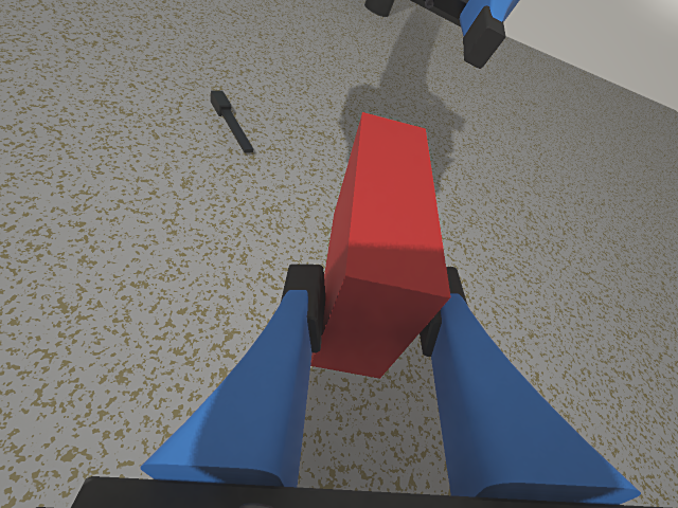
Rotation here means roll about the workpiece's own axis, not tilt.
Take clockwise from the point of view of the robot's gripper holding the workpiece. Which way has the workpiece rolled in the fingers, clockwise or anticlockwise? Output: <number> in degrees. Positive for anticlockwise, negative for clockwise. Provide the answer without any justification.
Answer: -14
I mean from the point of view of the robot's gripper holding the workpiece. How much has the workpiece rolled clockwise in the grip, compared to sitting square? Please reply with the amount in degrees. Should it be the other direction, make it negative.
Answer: 14
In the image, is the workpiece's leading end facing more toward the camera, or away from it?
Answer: Away
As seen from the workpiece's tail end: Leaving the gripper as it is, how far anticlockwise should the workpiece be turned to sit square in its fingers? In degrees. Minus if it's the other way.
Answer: 14
